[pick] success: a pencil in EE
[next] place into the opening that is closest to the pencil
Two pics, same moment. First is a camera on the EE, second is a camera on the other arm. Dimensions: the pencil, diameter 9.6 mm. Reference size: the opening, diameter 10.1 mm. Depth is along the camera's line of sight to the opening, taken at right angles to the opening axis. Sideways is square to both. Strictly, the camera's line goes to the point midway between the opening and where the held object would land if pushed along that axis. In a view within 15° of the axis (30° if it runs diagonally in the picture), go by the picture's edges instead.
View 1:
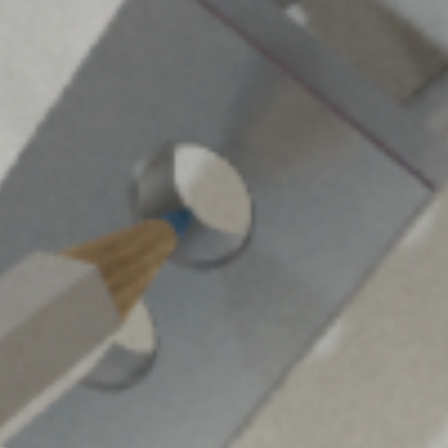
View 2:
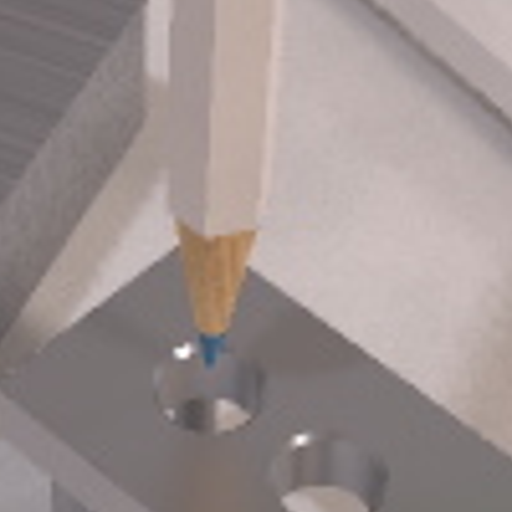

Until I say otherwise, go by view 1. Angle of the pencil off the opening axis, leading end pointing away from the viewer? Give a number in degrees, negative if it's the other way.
0

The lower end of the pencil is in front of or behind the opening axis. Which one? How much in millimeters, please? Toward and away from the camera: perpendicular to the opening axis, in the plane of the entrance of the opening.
1 mm in front

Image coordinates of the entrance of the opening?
(190, 205)

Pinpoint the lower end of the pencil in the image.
(188, 213)

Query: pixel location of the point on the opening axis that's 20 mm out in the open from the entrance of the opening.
(83, 287)

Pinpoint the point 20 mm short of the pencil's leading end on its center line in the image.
(80, 297)

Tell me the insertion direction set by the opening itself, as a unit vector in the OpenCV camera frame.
[0.56, -0.22, 0.80]

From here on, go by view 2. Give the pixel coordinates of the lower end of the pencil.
(209, 362)

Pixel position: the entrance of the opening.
(210, 387)

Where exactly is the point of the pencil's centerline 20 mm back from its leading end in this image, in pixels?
(216, 220)

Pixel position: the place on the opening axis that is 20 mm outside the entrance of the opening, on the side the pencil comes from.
(217, 247)

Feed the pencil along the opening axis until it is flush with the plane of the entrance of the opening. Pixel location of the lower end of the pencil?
(208, 379)

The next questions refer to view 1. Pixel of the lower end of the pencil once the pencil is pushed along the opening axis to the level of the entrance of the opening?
(201, 203)
